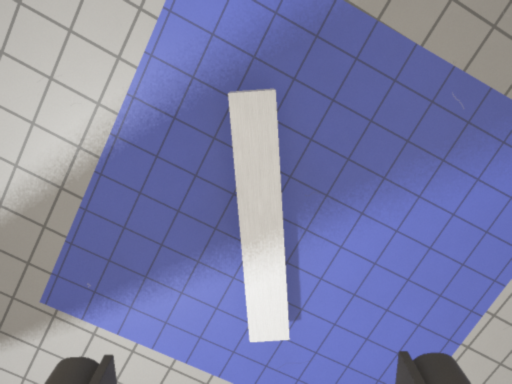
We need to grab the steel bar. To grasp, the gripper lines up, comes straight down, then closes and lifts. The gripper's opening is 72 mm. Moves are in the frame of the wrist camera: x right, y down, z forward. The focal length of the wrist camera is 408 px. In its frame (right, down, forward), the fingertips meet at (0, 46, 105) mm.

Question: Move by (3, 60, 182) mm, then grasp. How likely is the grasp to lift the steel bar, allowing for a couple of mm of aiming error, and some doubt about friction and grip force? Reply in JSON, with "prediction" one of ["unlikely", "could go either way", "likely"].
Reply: {"prediction": "unlikely"}
